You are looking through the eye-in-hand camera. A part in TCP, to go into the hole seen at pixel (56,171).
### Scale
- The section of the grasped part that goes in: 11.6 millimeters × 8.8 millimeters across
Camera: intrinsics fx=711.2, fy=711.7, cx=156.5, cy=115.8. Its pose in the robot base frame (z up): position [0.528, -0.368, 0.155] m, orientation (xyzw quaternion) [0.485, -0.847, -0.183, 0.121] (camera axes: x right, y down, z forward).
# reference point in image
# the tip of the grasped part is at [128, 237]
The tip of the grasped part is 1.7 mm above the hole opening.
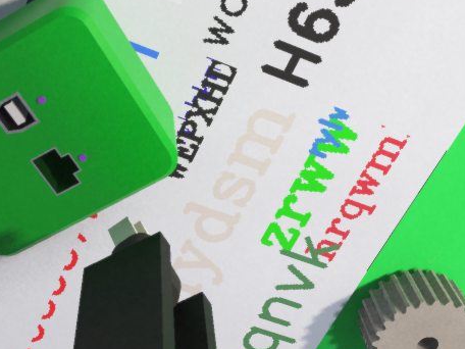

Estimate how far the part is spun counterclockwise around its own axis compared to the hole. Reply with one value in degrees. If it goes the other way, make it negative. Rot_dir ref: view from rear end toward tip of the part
0

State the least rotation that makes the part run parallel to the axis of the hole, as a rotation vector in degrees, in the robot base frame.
[-16, -2, 0]

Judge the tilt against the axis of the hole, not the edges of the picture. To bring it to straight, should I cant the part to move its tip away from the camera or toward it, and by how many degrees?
Tip toward the camera, 12°

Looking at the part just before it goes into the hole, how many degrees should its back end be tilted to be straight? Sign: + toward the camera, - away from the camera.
-12°

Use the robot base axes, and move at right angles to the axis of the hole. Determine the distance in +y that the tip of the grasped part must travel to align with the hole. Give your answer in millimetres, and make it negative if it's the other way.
6.2

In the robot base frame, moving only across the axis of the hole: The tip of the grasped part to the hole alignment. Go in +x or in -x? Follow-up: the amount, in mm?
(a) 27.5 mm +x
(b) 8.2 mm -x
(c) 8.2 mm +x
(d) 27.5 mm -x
a

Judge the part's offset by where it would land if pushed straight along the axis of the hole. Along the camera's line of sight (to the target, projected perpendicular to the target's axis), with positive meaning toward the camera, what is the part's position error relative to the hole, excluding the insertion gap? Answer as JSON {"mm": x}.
{"mm": -18.2}

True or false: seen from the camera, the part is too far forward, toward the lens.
False

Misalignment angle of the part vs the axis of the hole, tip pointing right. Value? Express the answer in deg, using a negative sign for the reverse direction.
-12

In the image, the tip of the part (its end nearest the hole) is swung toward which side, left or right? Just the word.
left

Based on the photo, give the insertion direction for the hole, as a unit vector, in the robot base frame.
[0.00, 0.00, -1.00]

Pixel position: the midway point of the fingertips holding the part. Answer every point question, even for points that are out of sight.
[148, 283]

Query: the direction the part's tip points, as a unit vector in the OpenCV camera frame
[-0.25, -0.25, 0.93]

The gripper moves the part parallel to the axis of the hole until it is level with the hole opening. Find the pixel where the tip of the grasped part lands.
[128, 234]
